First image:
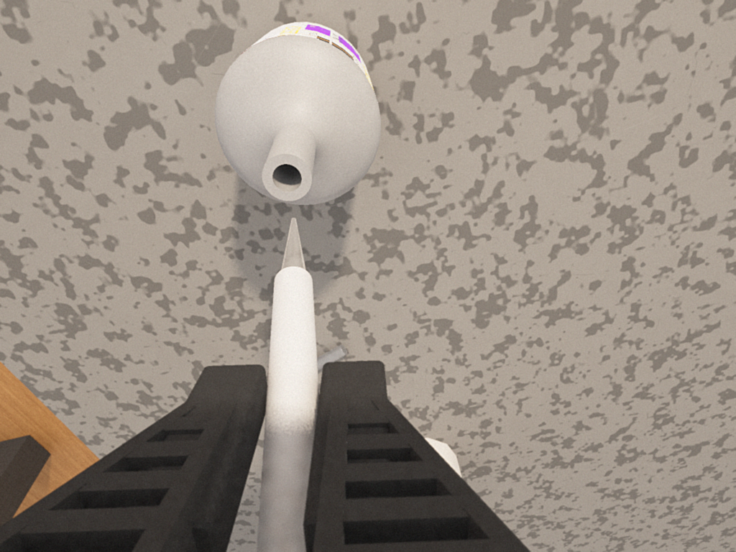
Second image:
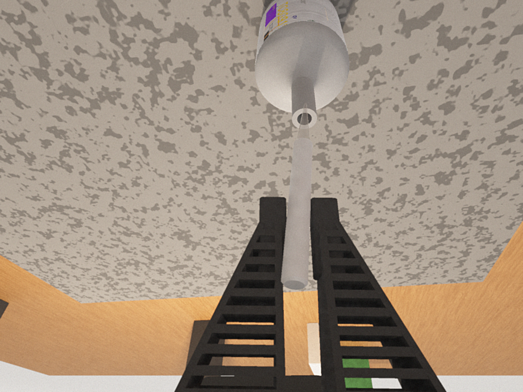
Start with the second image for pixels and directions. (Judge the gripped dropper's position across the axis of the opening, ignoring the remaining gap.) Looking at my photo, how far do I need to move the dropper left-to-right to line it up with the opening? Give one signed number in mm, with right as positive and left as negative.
-1.1 mm

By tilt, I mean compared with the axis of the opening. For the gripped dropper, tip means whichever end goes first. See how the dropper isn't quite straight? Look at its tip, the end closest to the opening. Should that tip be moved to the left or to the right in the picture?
Left

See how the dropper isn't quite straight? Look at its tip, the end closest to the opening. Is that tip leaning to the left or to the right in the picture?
Right

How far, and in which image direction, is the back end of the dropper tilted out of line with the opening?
4° to the left

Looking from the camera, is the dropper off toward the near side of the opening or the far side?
Near side

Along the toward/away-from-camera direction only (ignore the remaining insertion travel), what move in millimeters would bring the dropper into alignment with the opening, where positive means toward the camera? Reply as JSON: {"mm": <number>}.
{"mm": -11.8}
